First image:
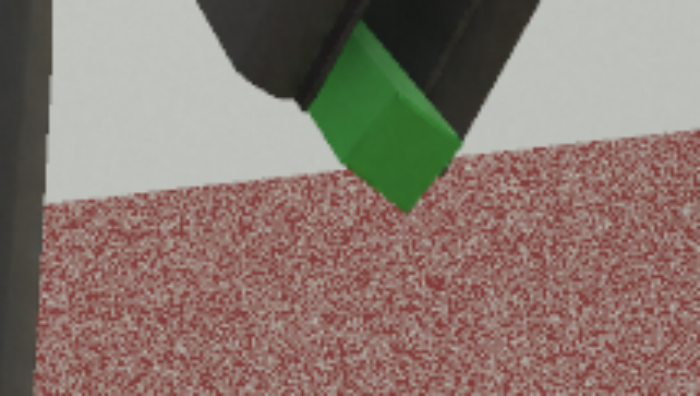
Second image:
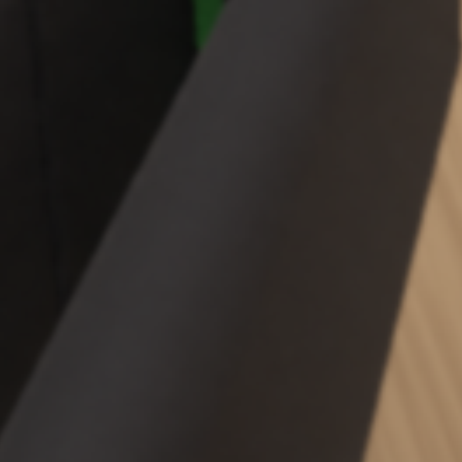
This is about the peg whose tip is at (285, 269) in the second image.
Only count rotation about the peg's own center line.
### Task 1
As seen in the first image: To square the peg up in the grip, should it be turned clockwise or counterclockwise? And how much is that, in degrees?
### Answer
Counterclockwise, 11°
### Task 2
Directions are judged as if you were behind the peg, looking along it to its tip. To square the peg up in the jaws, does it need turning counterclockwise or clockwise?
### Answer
Clockwise
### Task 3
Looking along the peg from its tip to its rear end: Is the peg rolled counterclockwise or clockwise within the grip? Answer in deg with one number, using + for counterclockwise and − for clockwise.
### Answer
-11
